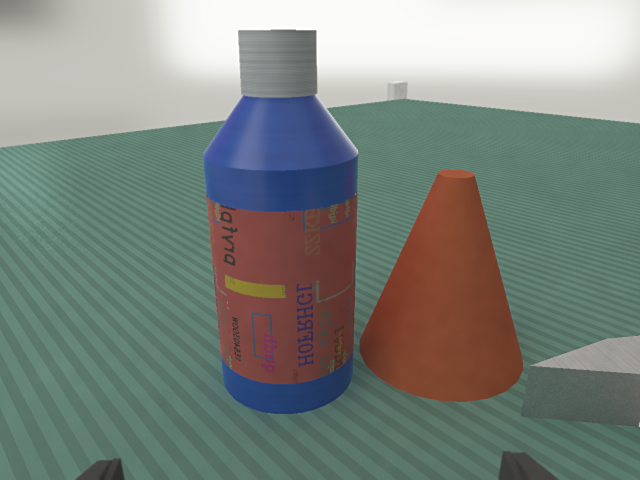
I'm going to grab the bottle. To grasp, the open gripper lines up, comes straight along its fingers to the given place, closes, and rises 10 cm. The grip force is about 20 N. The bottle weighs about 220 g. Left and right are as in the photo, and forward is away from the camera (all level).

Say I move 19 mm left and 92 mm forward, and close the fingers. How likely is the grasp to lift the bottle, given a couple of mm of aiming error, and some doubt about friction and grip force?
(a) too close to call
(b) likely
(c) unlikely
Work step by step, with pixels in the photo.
Open fingertips: (163, 274) and (369, 271)
Their height above the table: 59 mm
Way in: clear.
The fingers overlap it by 9 mm from their tips.
They only catch its edge, so the first finger pushes it aside.
Answer: c

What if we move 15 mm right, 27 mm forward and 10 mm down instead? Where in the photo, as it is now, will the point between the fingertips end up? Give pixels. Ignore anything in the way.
(372, 413)

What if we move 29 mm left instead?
(169, 467)

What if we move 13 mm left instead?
(250, 467)

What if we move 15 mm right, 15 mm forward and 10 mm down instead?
(378, 449)
